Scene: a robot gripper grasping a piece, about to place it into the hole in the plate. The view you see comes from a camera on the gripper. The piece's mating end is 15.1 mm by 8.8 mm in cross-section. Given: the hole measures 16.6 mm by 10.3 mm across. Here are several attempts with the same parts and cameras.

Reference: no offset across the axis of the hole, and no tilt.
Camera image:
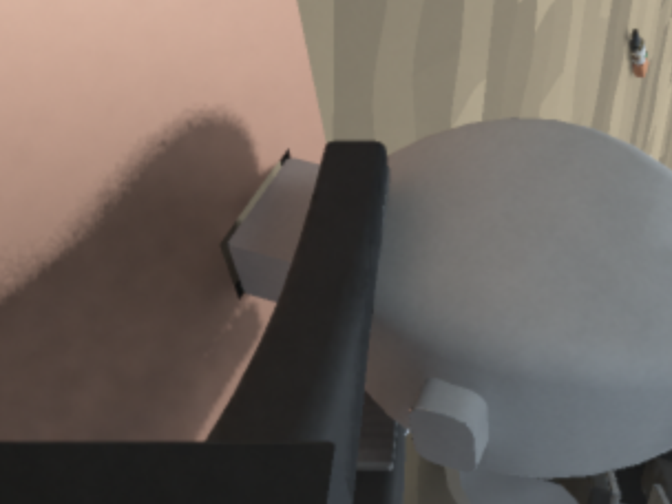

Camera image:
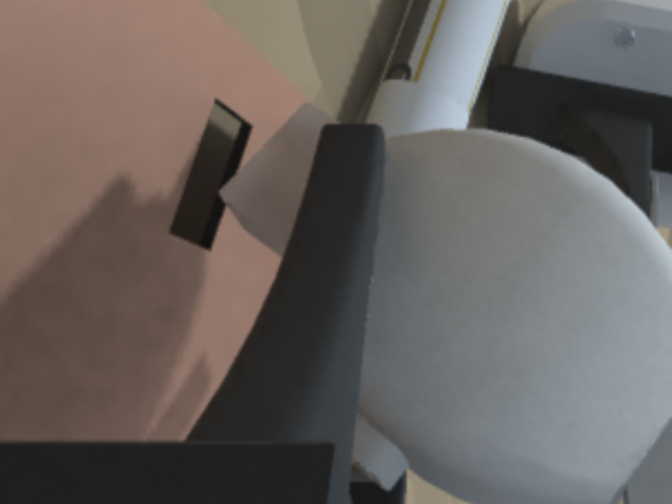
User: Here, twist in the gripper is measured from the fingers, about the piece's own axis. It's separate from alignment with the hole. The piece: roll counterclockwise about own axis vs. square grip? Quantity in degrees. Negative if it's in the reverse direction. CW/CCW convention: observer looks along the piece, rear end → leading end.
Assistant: 15.3
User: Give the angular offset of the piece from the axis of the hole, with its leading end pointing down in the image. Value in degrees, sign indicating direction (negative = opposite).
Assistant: -19.3
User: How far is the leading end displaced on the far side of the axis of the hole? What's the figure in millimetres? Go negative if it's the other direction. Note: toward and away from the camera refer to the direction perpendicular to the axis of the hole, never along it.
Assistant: 0.5
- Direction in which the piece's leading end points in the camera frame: [-0.80, -0.55, 0.25]

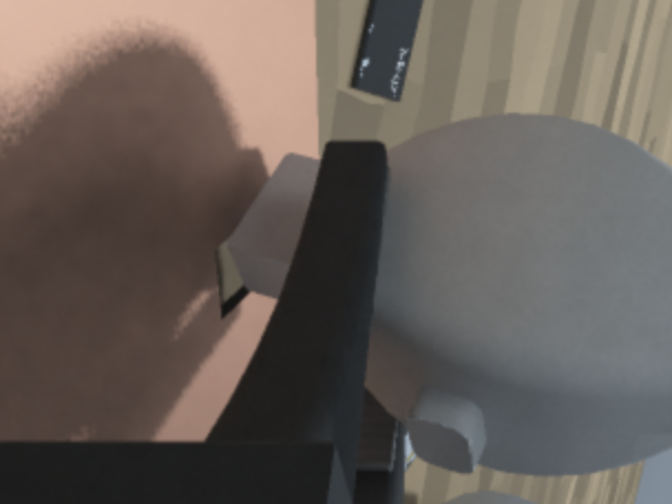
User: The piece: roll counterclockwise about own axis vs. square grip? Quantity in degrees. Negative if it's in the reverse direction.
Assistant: 4.4
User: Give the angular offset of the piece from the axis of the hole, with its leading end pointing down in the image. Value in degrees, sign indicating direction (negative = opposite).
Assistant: 0.0
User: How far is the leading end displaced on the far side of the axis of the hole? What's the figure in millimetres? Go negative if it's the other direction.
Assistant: -4.7
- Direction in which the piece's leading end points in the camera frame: [-0.94, -0.25, 0.22]
